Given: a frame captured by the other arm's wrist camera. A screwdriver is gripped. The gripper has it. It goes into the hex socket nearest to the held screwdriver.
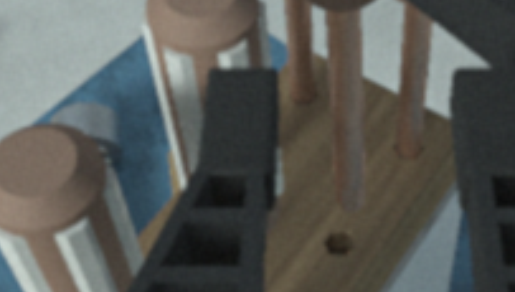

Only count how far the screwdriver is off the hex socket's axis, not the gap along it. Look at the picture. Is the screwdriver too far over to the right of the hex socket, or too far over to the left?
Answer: right

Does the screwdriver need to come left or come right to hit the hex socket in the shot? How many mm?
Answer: Left, 3.1 mm

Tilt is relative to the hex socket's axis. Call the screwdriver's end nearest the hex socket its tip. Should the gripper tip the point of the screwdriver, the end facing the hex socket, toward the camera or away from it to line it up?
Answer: Away from it
